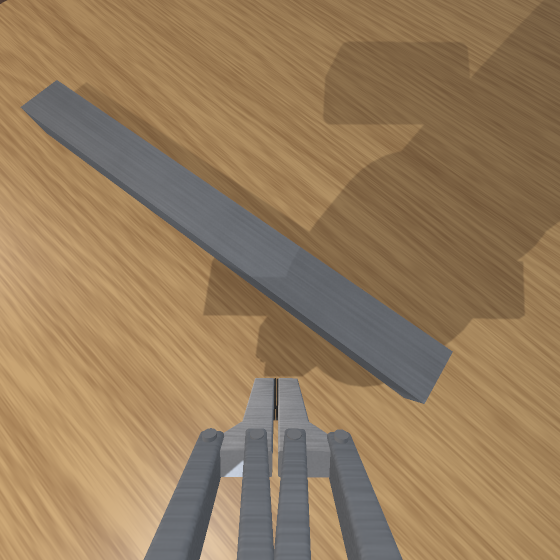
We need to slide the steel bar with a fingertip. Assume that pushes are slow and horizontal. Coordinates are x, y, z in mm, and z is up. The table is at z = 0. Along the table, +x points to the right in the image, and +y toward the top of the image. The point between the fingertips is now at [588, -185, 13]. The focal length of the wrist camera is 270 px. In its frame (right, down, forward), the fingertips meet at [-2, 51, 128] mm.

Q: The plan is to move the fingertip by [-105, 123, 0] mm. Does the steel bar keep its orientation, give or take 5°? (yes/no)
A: yes

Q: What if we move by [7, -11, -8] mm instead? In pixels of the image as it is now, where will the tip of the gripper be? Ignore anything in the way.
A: [291, 410]

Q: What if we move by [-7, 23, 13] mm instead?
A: [259, 336]

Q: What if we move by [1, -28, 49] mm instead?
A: [278, 515]

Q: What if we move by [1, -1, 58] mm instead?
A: [280, 413]

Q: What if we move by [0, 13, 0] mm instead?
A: [276, 358]
